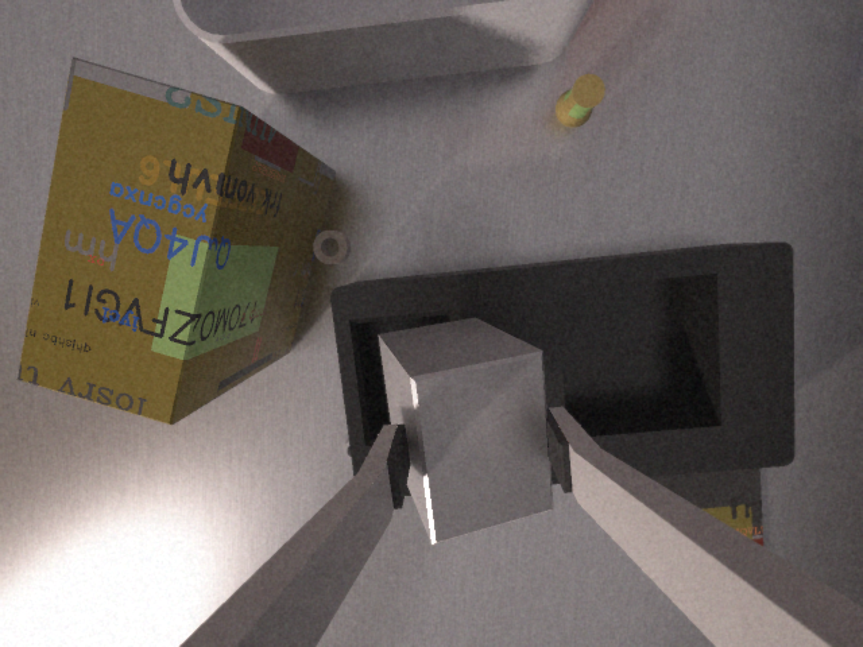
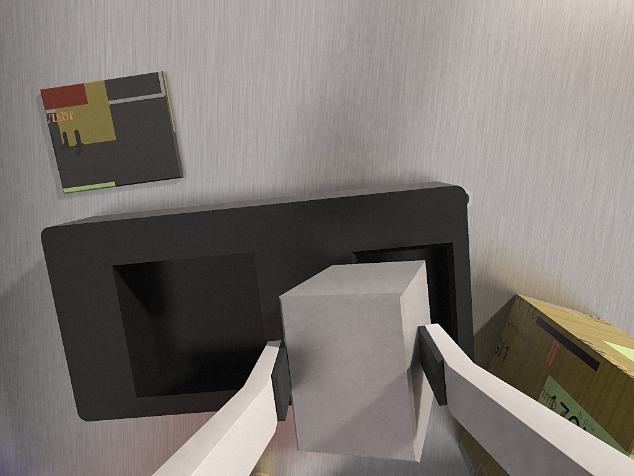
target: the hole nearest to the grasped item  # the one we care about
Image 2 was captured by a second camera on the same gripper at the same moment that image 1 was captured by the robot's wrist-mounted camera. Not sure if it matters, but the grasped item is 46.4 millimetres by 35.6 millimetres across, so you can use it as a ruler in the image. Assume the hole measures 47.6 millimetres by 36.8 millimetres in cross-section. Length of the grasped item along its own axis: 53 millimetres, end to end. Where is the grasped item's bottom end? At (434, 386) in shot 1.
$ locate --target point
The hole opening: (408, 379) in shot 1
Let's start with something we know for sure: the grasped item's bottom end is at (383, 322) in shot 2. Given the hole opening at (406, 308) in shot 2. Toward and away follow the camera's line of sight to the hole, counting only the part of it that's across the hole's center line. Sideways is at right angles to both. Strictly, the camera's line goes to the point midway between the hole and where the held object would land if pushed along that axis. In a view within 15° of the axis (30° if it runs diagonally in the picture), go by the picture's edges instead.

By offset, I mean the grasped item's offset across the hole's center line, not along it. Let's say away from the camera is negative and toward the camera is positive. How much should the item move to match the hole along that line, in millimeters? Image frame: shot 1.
-3.5 mm

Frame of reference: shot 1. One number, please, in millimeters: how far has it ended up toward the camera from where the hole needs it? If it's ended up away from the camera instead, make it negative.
+3.5 mm

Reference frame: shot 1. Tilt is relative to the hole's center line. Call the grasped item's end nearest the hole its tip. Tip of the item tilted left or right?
Left

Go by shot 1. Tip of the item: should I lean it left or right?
Right.

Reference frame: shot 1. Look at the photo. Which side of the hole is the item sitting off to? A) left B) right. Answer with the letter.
B

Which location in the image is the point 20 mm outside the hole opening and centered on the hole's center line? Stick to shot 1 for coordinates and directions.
(403, 394)

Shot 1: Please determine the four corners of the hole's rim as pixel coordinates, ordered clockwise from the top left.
(354, 324), (449, 315), (461, 433), (369, 441)

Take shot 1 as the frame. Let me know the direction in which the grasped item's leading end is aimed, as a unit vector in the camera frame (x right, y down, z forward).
[-0.27, -0.17, 0.95]

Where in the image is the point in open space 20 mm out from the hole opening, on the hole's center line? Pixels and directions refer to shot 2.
(415, 326)

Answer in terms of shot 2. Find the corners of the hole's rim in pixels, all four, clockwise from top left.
(356, 256), (448, 247), (454, 358), (366, 366)

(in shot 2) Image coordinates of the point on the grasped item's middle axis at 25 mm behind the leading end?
(368, 344)

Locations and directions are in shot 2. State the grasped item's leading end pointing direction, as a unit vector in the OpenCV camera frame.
[0.33, -0.12, 0.94]

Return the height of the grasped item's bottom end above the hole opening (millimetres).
13.5

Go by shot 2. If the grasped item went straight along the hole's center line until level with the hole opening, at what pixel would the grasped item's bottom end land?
(379, 310)

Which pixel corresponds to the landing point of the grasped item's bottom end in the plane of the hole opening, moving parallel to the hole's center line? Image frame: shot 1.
(436, 377)
